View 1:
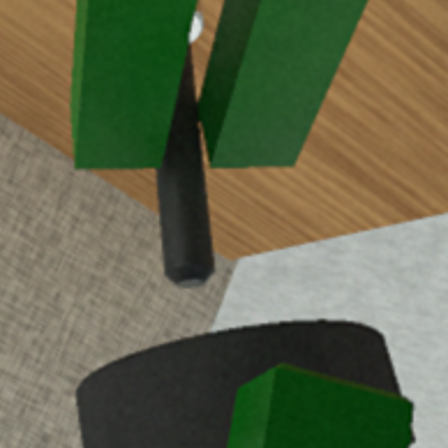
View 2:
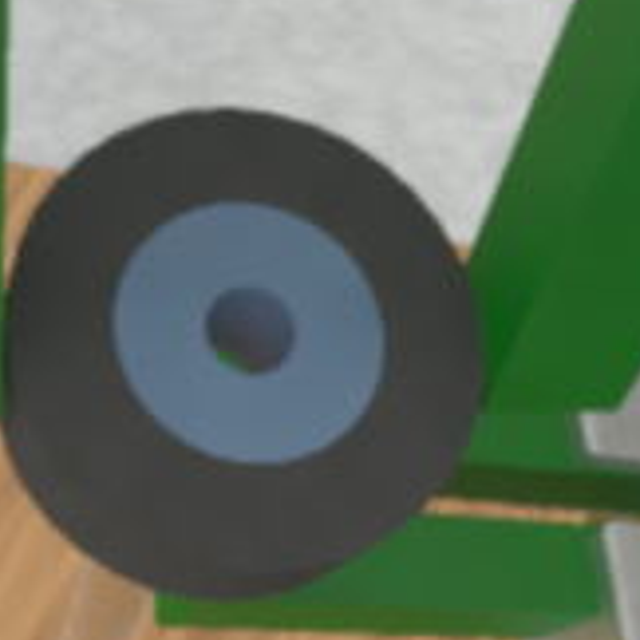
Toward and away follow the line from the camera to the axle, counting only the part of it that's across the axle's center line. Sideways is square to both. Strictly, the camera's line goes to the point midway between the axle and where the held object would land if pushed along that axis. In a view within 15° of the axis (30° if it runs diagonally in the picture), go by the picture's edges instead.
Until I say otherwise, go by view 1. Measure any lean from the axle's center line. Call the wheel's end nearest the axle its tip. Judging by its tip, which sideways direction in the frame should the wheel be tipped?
Right
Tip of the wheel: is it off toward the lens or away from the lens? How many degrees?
Away from the lens, 2°
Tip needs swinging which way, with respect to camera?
Toward the camera.
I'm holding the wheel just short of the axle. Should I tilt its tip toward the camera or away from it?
Toward the camera.
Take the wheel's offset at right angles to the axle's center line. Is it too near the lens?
No
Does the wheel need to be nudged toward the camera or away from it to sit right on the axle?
Toward it
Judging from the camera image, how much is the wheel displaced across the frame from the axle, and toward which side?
4 mm toward the right
